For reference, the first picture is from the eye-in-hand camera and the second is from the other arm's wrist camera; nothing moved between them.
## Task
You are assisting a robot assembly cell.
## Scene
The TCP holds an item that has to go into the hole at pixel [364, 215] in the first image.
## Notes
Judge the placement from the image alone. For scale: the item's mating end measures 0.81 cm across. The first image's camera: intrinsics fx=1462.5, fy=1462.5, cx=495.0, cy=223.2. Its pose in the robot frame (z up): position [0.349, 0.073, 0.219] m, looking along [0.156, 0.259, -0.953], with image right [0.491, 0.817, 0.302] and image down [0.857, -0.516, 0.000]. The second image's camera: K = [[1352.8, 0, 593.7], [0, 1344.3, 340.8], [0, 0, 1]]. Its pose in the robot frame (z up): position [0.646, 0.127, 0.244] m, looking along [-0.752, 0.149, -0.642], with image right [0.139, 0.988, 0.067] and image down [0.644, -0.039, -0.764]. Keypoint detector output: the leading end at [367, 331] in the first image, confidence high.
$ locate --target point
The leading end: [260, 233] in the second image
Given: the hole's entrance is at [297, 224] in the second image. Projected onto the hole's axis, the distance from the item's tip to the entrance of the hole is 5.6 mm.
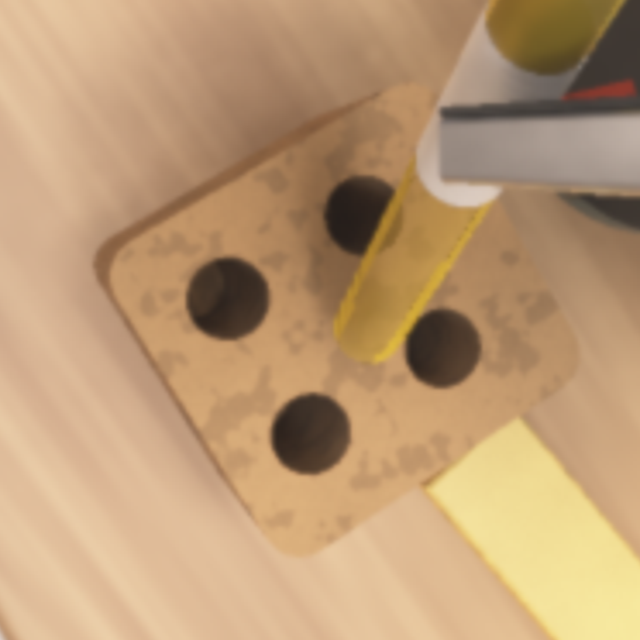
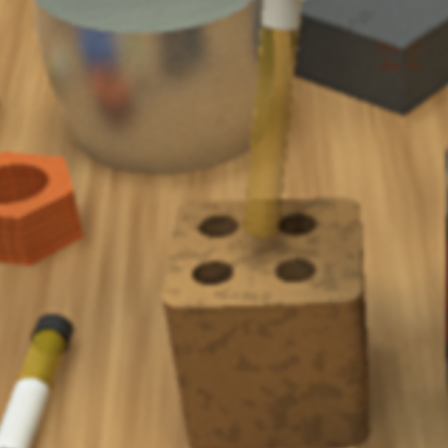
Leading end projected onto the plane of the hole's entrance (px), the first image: [356, 328]
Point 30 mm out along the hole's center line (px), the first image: [429, 213]
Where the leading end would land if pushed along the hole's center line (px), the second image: [263, 252]
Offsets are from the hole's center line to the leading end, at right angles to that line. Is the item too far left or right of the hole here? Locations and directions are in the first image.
left
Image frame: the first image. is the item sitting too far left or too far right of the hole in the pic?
too far left
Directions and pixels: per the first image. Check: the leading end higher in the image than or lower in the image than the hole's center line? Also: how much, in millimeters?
Lower, 13.5 mm
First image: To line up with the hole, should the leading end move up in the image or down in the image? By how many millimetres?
Up, 13.5 mm
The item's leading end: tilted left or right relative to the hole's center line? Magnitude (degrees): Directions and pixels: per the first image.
Right, 2°
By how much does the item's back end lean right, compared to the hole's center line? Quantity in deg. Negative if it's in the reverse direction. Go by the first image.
-2
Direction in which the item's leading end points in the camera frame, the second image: [-0.17, 0.93, 0.33]
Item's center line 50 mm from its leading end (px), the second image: [280, 21]
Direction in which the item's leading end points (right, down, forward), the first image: [-0.25, 0.36, 0.90]
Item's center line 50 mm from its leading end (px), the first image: [465, 157]
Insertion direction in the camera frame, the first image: [-0.30, 0.00, 0.95]
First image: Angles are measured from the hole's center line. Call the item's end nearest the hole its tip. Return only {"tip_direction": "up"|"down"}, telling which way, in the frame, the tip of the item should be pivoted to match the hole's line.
{"tip_direction": "up"}
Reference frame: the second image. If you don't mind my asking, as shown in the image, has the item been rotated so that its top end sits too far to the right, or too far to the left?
Its top end sits 11° too far to the right.
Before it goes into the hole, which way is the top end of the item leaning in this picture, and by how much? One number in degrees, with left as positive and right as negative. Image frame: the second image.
-11°
